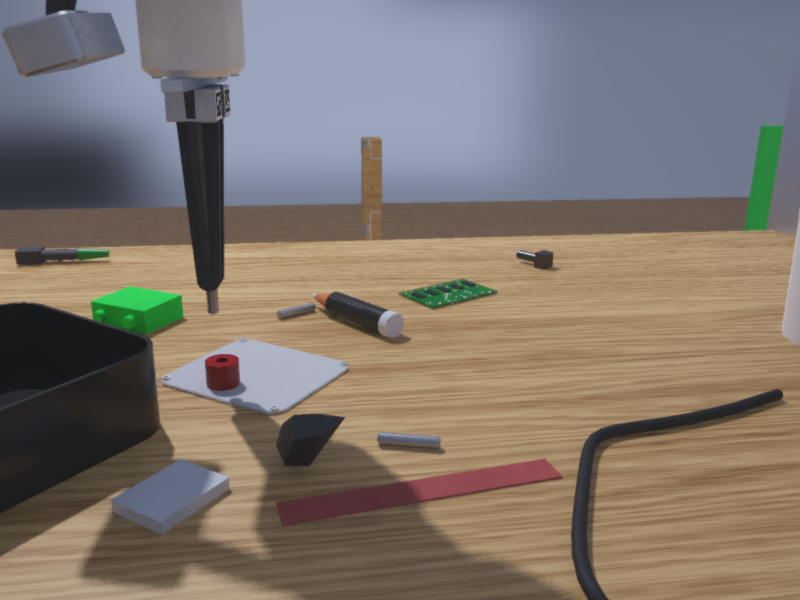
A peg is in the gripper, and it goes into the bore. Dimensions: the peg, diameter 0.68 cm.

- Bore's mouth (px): (221, 360)
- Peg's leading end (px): (213, 313)
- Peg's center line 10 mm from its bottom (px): (212, 297)
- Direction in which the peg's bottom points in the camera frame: [-0.02, 0.95, 0.32]
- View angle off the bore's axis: 67°
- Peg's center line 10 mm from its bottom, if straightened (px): (212, 297)
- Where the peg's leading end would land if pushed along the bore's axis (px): (216, 358)
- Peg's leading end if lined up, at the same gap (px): (218, 315)
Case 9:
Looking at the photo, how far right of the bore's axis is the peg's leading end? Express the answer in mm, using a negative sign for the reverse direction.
-3.1
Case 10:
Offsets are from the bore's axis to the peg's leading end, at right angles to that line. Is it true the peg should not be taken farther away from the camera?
Yes
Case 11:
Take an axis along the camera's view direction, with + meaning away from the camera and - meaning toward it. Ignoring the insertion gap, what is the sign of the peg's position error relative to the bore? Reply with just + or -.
+
